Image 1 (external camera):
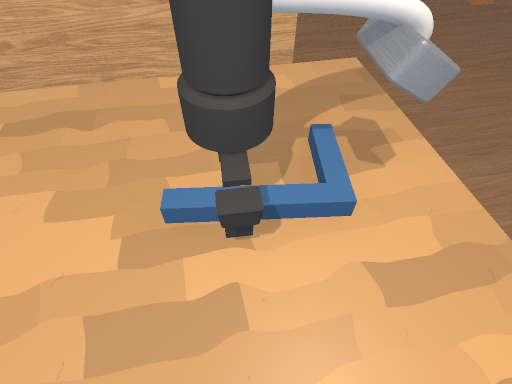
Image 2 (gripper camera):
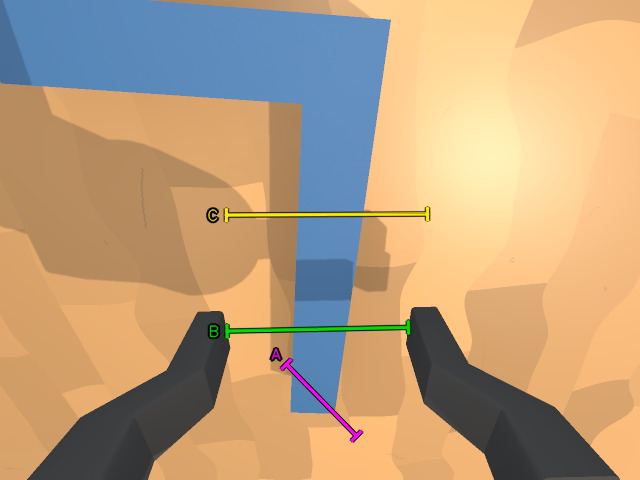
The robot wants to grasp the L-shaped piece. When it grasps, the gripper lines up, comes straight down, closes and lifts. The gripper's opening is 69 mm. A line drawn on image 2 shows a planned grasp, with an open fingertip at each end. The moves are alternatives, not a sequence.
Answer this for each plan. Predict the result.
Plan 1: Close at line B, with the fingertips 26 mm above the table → The fingers miss it, and close on air.
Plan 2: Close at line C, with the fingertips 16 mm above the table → It's held firmly, and lifts cleanly.
